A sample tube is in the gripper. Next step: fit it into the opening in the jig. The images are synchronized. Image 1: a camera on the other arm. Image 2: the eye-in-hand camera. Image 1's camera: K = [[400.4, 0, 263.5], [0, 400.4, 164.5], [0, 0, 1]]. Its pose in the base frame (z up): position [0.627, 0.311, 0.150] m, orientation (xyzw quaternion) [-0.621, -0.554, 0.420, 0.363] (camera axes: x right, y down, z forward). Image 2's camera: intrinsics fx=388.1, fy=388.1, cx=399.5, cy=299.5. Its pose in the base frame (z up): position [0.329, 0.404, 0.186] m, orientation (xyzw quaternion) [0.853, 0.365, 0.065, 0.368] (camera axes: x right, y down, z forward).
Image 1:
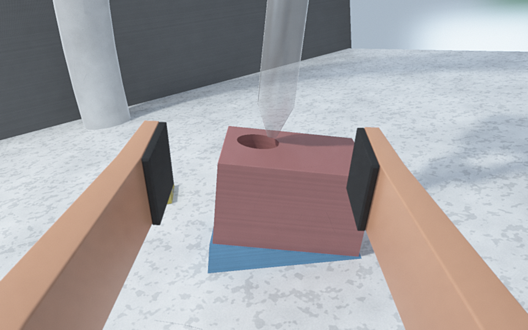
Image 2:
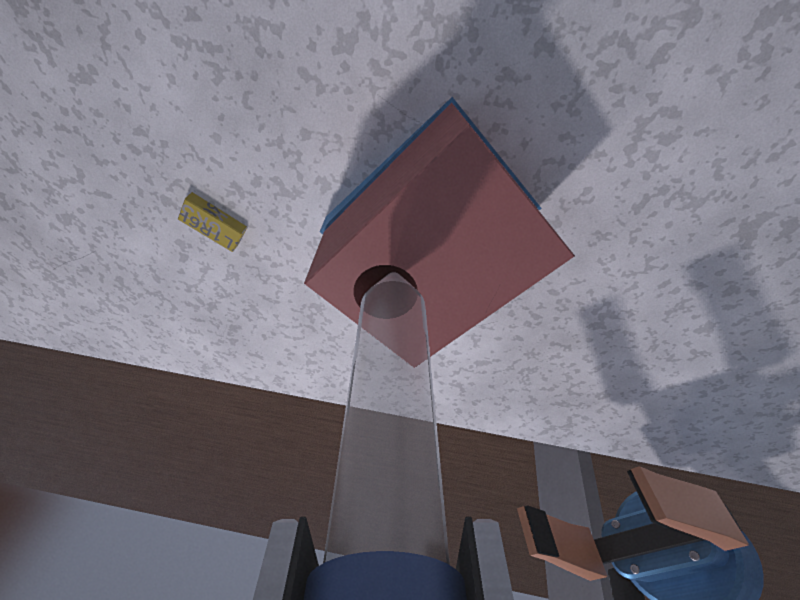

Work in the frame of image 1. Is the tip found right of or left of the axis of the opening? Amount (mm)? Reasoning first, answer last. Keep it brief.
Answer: Tip at (272, 136), opening at (258, 141)
Gap along the axis ≈ 2.8 mm
Pushed straight in, it lands at (271, 140)
Its miss has a component of 13.2 px right
Scale that way ≈ 1.55 px/mm
Offset = 13.2 / 1.55 = 8.5 mm
So: right, 8.5 mm
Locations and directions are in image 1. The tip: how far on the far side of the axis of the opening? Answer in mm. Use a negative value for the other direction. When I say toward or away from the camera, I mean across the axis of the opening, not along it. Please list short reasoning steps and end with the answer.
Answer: Image 1: tip at (272, 136), opening at (258, 141)
Image 2: tip at (393, 278), opening at (385, 293)
Let g be the gap along the axis, d the offset away from image 1's camera, and s the offset to the right in image 1
s ≈ 8.5 mm
In image 1 it looks 4.0 mm out along the axis: 0.94 g + 0.33 d - 0.01 s = 4.0
In image 2 it looks -6.0 mm out along the axis: 0.55 g - 0.58 d - 0.6 s = -6.0
Solving: g = 2.9 mm, d = 4.3 mm
So: +4.3
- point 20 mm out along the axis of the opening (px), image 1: (261, 111)
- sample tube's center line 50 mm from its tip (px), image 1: (281, 57)
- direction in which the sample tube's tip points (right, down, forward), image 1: [-0.10, 0.92, 0.39]
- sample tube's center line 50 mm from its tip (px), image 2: (391, 365)
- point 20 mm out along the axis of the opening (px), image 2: (384, 321)
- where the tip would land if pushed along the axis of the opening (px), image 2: (393, 275)
